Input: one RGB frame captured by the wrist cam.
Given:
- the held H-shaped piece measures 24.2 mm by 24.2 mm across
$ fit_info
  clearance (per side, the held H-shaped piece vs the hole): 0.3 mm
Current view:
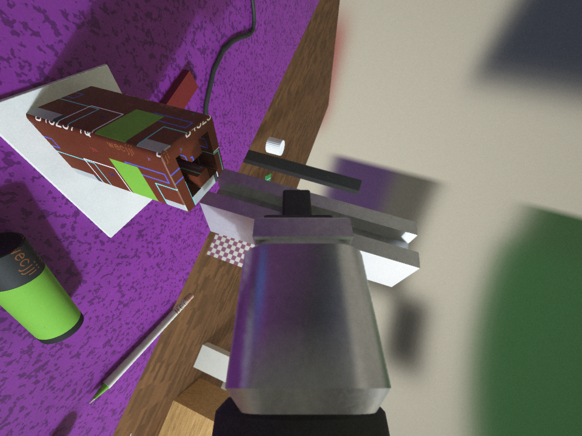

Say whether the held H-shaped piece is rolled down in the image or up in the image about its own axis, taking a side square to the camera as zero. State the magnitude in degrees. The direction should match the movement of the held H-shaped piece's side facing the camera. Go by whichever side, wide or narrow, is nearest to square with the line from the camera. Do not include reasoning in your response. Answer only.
up, 34°
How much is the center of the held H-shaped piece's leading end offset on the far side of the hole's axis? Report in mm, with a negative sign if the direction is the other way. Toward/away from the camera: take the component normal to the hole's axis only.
3.3
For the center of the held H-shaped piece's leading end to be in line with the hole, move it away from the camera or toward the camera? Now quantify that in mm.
toward, 3.3 mm
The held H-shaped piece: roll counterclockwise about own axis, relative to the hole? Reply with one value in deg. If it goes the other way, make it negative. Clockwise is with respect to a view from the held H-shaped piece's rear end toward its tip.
2
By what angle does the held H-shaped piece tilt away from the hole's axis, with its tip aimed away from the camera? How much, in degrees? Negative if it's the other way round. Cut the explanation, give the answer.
-5
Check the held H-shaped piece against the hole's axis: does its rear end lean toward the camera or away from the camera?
away
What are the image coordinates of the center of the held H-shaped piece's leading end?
(216, 200)
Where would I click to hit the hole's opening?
(199, 165)
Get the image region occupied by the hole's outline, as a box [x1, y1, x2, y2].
[177, 132, 216, 197]
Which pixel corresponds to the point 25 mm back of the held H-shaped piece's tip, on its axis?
(261, 213)
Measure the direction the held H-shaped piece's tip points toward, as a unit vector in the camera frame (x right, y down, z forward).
[-0.96, -0.28, 0.09]
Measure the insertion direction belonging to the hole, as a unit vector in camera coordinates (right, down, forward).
[-0.94, -0.30, 0.17]
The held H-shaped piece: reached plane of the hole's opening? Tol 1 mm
no
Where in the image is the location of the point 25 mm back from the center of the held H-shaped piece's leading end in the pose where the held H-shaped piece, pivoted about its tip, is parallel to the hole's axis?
(259, 214)
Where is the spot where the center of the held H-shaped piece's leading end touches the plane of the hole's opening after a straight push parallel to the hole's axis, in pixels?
(195, 193)
